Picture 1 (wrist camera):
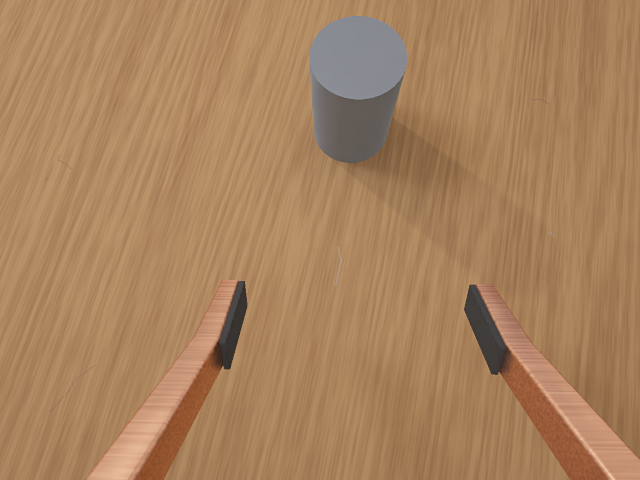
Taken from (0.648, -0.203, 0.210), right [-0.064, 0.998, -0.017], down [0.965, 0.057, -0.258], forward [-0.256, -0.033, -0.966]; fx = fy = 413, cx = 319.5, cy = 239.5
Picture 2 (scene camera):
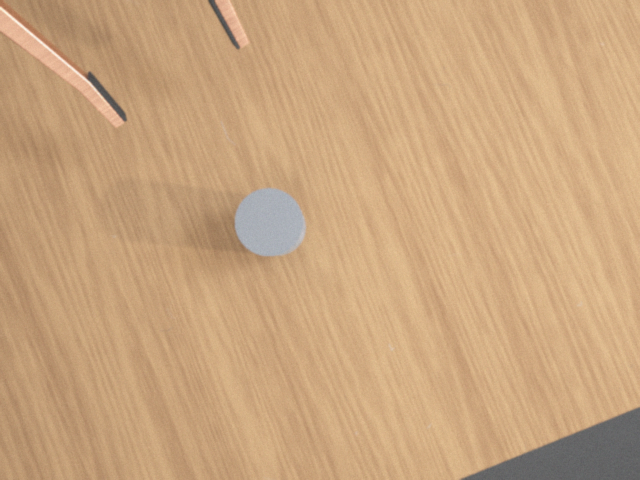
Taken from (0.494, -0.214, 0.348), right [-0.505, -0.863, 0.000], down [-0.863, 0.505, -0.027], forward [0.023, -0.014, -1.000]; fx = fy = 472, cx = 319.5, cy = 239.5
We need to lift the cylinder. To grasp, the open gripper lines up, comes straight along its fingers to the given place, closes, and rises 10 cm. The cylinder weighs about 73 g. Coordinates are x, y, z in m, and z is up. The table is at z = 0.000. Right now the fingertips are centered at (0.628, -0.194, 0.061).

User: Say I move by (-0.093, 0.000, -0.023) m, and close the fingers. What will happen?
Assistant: It's held firmly, and lifts cleanly.

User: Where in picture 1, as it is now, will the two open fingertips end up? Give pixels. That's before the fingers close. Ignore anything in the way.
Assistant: (276, 104) and (444, 105)

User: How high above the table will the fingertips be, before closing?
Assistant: 0.038 m

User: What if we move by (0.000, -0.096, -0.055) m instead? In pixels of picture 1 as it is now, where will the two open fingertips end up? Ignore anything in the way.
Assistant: (76, 296) and (233, 298)

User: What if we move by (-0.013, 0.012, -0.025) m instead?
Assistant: (288, 272) and (474, 275)
